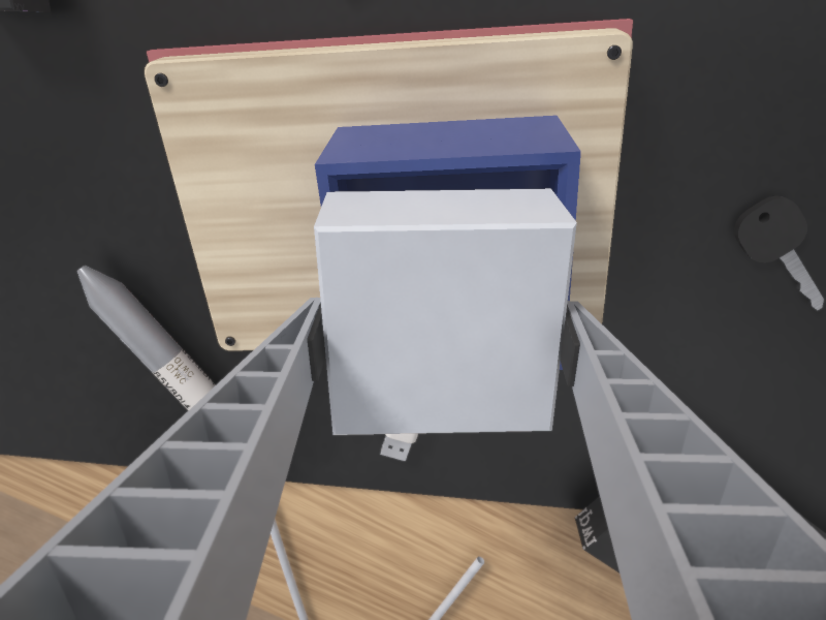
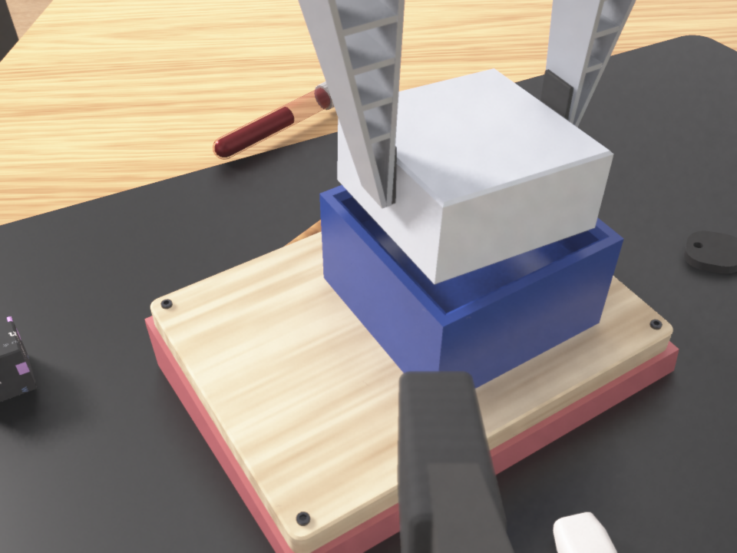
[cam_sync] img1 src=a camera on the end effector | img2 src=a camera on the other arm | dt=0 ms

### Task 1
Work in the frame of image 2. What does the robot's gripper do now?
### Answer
Swing the held block's rear end 5 degrees toward the viewer, pivoting on its leading end. Turn it 3 degrees anticlockwise, as seen from its rear end. Move the held block 2.0 mm to the right and 2.9 mm away from the viewer. Then slide it straight in.
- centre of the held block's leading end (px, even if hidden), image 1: (438, 289)
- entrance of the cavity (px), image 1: (450, 276)
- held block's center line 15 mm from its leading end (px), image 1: (441, 314)
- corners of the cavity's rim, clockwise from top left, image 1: (335, 182), (559, 171), (548, 357), (360, 361)
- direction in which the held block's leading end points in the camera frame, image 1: [-0.02, -0.46, 0.89]
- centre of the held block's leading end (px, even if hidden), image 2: (462, 205)
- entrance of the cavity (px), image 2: (467, 215)
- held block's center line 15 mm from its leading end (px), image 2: (467, 164)
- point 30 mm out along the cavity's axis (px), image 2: (476, 138)
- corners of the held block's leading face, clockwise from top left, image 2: (341, 182), (483, 142), (589, 229), (435, 283)
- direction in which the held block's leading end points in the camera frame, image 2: [-0.03, 0.76, 0.65]
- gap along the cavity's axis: 6.4 mm
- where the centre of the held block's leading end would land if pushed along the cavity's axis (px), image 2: (460, 220)
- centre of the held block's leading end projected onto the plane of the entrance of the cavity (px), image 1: (438, 279)
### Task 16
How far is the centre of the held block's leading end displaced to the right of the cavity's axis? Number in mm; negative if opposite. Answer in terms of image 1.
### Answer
-3.4
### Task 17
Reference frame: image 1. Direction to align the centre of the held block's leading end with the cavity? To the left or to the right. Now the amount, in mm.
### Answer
right, 3.4 mm
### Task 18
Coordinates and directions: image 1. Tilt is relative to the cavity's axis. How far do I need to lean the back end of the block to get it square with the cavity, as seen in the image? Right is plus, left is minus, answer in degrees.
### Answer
-4°
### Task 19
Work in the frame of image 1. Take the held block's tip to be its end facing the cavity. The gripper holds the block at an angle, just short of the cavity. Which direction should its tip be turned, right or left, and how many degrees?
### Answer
Right, 4 degrees
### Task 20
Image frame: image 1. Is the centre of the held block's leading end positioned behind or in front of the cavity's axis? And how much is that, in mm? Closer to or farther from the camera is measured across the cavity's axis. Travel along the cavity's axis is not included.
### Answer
behind, 1.0 mm
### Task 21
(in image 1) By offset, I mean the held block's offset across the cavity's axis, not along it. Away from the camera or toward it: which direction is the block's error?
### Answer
Away from the camera.
